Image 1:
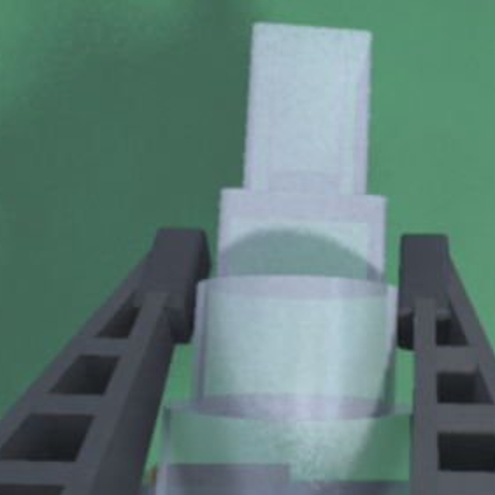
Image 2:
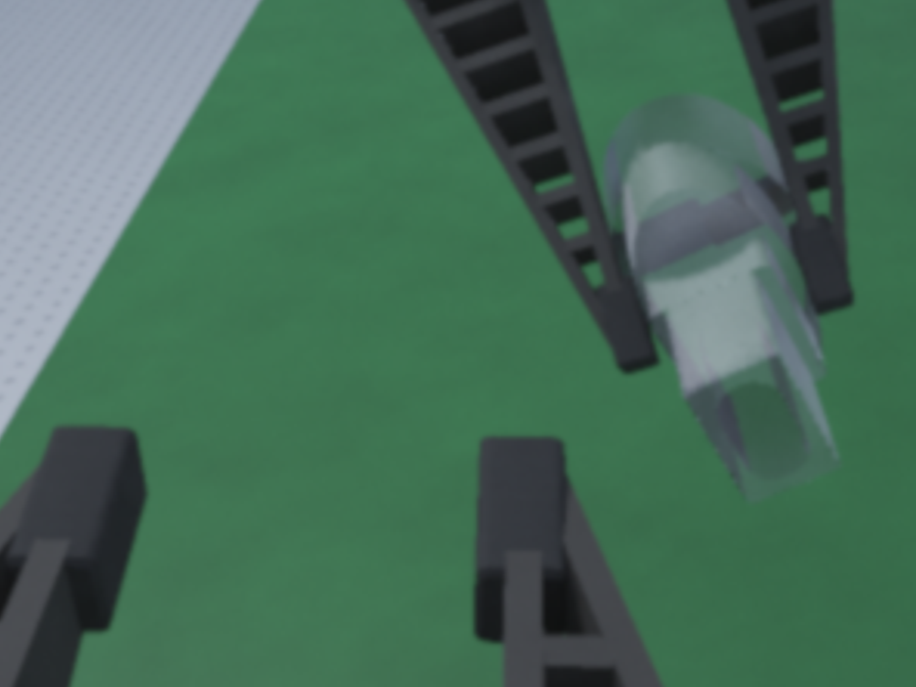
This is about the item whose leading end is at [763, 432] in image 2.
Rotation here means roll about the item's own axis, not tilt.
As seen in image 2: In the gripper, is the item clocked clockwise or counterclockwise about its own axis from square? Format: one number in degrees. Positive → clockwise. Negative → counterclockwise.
-9

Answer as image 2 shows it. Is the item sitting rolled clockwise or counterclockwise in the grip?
Counterclockwise

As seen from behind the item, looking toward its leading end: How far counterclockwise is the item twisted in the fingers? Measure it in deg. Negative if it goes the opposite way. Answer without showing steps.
-9
